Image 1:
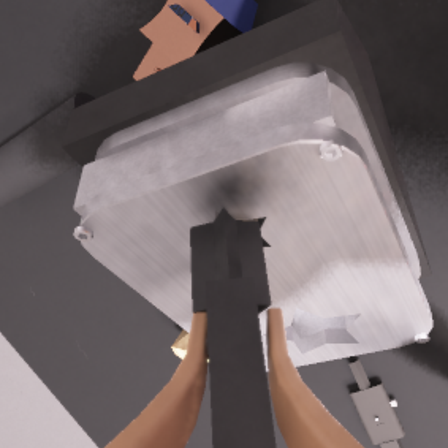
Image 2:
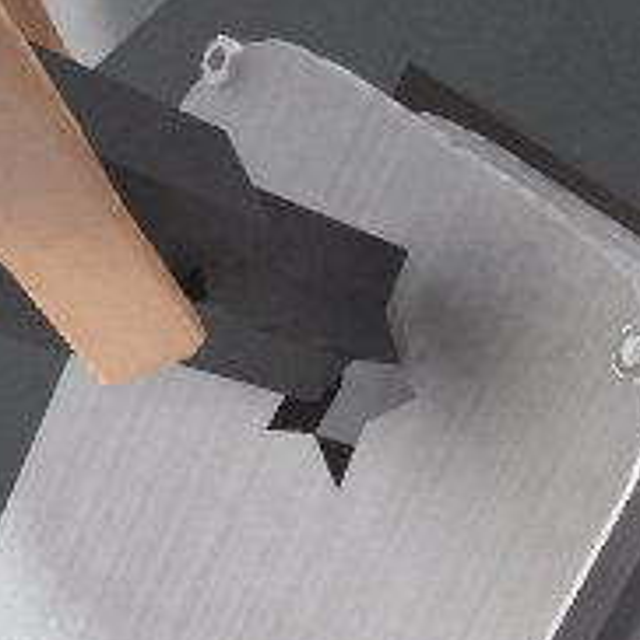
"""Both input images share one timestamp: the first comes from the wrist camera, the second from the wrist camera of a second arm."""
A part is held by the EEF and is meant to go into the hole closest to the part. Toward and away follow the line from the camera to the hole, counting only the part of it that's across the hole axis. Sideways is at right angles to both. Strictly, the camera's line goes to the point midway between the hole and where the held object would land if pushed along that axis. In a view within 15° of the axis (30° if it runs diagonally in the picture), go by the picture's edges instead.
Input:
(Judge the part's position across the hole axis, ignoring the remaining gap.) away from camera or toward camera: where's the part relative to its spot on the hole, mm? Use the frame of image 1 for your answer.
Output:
toward camera, 5.7 mm
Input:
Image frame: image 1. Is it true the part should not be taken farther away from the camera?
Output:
No
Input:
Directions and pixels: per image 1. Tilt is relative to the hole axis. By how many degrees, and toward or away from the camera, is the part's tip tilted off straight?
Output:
4 degrees, away from the camera.
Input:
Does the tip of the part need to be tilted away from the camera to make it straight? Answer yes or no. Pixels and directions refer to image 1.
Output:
no
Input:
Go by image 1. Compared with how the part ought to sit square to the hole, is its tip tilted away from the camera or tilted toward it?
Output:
Away from the camera
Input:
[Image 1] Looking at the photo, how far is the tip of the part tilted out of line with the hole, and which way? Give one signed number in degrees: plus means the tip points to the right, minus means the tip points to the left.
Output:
-5°
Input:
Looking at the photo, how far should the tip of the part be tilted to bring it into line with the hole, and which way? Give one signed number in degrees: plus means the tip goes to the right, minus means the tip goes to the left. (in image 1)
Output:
5°
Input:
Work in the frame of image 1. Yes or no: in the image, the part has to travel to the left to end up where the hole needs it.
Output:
No
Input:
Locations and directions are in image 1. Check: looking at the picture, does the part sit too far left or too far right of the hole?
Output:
Too far left
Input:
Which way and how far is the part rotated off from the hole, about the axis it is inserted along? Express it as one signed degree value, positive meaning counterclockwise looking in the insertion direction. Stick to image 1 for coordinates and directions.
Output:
-25°
